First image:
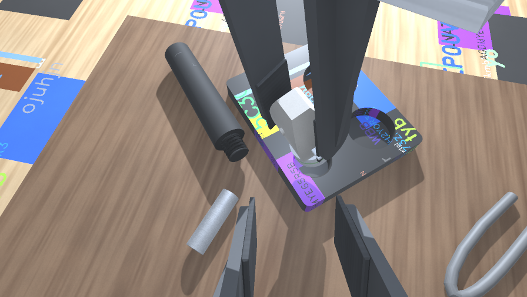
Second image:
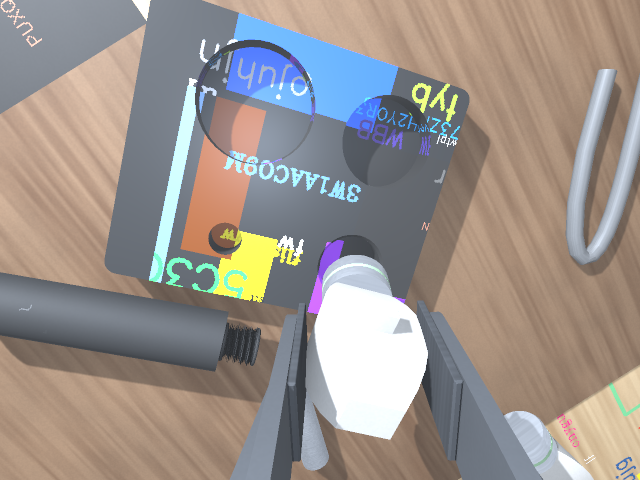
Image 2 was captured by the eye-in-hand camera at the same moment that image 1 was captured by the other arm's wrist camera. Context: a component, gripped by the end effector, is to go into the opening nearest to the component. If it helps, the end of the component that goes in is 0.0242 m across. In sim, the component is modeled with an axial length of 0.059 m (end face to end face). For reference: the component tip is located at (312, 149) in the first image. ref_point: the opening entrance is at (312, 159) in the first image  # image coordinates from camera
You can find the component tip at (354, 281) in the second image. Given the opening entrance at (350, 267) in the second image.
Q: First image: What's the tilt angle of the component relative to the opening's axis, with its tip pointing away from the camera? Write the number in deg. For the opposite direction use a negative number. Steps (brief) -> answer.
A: Tip at (312, 149)
50 mm back along its center line: (296, 113)
If it were straight, that would be at (325, 105)
The difference has a component of 13.1 px towards the camera
At about 1.66 px/mm, that's 13.1 / 1.66 = 7.9 mm
Its rear end leans asin(7.9 / 50) = 9° that way, so its tip points away from the camera
Final answer: +9
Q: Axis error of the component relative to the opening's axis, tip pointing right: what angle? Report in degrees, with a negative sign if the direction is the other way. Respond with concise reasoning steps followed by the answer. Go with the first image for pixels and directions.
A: Tip at (312, 149)
50 mm back along its center line: (296, 113)
If it were straight, that would be at (325, 105)
The difference has a component of 25.1 px left
At about 2.01 px/mm, that's 25.1 / 2.01 = 12.5 mm
Its rear end leans asin(12.5 / 50) = 14° that way, so its tip points right
Final answer: +14
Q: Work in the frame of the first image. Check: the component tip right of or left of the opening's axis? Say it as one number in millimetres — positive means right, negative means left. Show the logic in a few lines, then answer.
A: Tip at (312, 149), opening at (312, 159)
Gap along the axis ≈ 14.1 mm
Pushed straight in, it lands at (309, 159)
Its miss has a component of 2.8 px left
Scale that way ≈ 1.48 px/mm
Offset = 2.8 / 1.48 = 1.9 mm
Final answer: -1.9
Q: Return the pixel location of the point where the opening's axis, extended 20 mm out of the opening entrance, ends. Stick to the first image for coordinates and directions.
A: (316, 145)
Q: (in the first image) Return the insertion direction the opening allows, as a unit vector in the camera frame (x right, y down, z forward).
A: [0.01, 0.45, 0.89]
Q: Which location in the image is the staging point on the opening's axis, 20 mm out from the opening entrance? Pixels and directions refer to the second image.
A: (363, 283)
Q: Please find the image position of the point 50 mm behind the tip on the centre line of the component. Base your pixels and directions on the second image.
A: (366, 389)
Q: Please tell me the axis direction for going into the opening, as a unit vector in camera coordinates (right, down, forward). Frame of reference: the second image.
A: [-0.15, -0.22, 0.96]
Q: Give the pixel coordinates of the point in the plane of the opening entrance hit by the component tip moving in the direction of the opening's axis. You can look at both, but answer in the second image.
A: (346, 270)
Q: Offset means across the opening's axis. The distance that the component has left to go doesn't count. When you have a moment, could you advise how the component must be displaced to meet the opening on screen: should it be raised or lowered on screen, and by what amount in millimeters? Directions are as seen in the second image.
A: Raised, 1.3 mm
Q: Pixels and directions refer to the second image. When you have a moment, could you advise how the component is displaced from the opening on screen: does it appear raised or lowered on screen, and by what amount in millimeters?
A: Lowered, 1.3 mm
